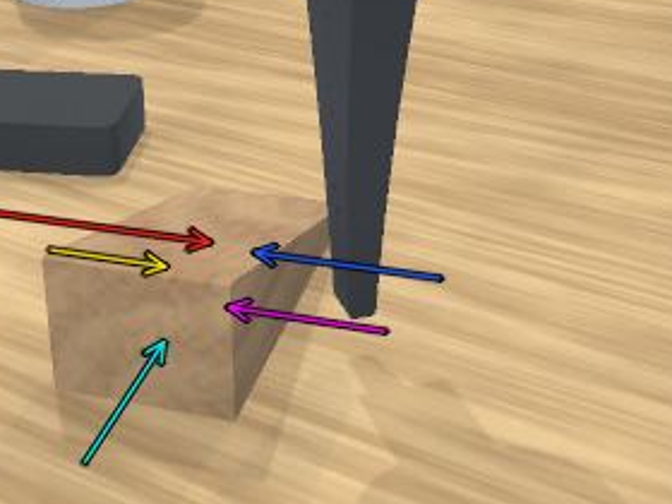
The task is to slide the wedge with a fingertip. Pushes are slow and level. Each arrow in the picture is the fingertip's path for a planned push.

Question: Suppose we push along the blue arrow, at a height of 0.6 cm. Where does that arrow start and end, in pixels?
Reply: From [440, 278] to [255, 252]

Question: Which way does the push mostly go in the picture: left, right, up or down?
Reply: left

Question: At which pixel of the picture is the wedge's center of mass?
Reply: [193, 280]

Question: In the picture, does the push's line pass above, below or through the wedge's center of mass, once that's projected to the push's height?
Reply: Above it

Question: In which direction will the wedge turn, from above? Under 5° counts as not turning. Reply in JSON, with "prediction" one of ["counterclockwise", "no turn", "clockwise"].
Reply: {"prediction": "counterclockwise"}
